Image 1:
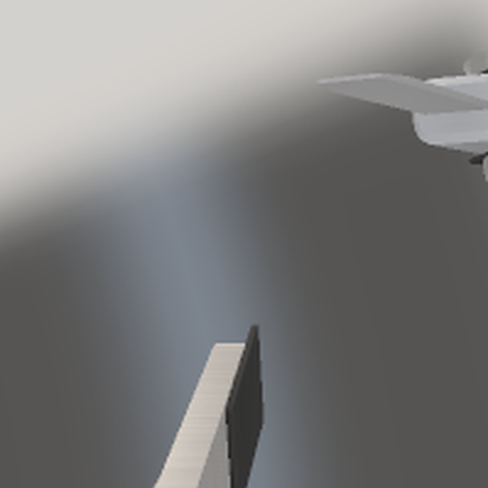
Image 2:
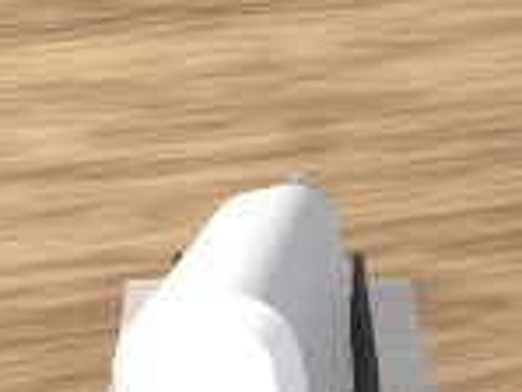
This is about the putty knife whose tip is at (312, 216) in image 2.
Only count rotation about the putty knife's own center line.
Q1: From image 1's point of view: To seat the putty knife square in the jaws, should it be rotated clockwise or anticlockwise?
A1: anticlockwise
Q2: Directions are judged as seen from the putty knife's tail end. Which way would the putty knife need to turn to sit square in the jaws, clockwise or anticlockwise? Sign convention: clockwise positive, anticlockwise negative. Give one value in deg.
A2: 11
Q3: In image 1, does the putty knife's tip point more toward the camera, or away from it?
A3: toward
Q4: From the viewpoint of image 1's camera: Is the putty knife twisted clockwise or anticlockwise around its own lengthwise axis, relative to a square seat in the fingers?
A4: clockwise
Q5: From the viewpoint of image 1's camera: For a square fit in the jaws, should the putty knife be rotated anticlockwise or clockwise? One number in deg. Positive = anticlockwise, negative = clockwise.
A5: 11
